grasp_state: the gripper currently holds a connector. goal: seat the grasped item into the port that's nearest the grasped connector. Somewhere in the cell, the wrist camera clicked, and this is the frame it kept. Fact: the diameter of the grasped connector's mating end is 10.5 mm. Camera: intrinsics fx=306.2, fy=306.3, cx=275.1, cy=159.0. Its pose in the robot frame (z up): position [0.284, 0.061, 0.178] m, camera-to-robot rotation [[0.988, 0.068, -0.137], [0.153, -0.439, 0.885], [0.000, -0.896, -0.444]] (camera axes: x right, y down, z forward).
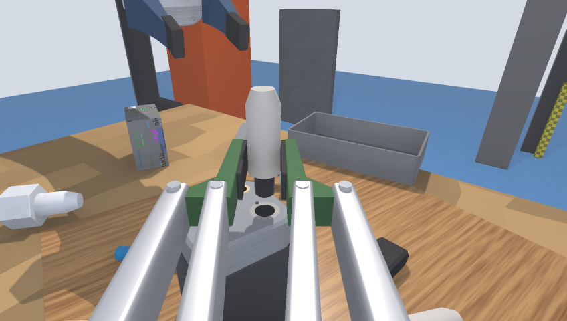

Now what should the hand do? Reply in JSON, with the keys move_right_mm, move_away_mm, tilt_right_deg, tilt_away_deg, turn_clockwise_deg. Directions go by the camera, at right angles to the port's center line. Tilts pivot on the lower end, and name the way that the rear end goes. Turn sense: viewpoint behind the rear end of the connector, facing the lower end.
{"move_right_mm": -0.1, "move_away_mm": -0.1, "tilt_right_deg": 0, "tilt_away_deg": 1, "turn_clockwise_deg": 0}
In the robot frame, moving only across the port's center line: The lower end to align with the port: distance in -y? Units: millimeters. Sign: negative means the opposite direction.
0.1
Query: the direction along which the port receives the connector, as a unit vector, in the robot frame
[0.00, 0.00, -1.00]
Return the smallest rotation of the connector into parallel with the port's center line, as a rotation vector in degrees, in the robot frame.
[-1, 0, 0]
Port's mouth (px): [264, 210]
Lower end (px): [264, 194]
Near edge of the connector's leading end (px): [264, 198]
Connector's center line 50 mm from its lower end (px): [263, 100]
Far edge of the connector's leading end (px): [264, 190]
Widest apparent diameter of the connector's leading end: 14 px
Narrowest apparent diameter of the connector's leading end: 8 px
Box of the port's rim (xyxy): [254, 204, 275, 216]
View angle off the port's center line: 54 degrees
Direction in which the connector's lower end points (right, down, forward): [0.00, 0.89, 0.46]
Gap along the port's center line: 10.4 mm
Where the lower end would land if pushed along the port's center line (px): [265, 210]
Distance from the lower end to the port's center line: 0.2 mm
